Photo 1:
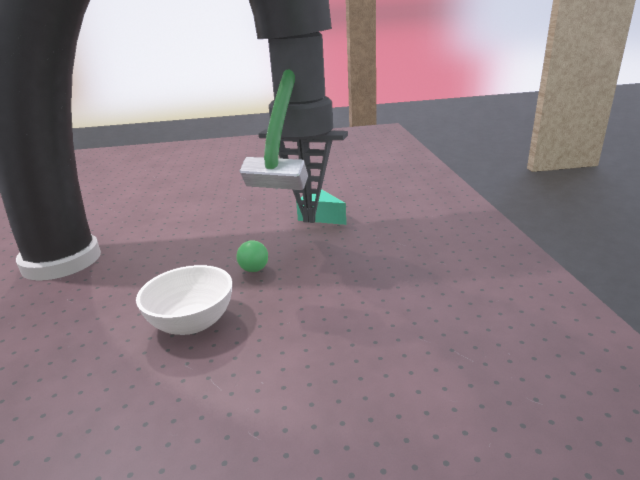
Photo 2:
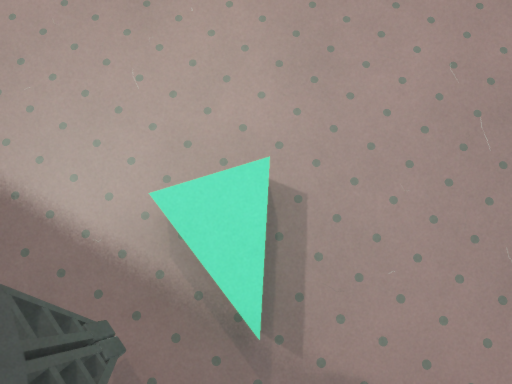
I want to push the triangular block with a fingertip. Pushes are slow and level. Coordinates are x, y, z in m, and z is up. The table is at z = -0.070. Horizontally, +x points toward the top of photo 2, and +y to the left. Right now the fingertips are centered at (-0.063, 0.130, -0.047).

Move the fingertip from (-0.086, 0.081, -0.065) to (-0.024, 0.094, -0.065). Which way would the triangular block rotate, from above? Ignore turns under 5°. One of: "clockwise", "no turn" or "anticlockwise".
no turn
